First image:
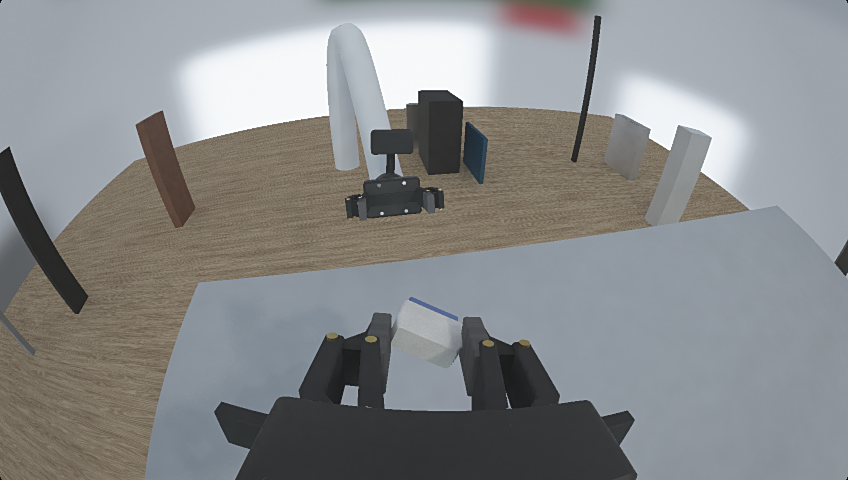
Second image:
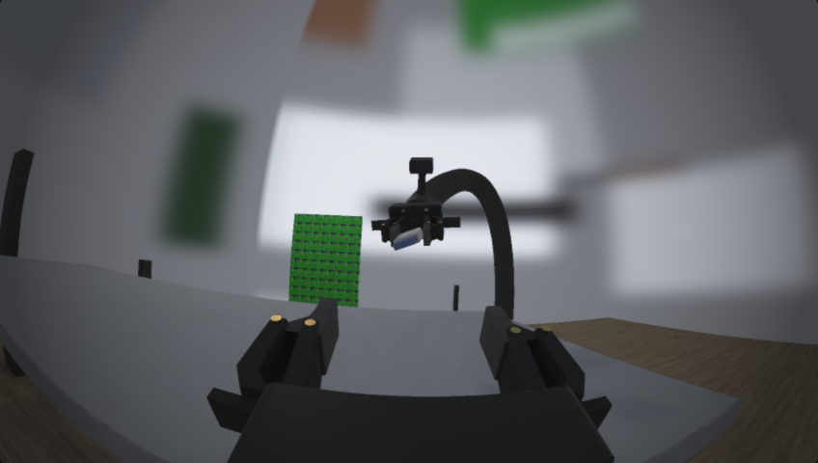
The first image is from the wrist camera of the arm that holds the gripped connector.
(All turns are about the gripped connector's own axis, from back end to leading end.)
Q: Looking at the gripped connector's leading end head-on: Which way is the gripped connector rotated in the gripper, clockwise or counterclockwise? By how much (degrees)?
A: 20° counterclockwise
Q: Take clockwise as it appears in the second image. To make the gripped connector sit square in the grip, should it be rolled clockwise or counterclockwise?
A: clockwise
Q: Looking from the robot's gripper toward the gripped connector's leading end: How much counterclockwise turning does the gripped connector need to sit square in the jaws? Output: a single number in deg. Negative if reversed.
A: 20
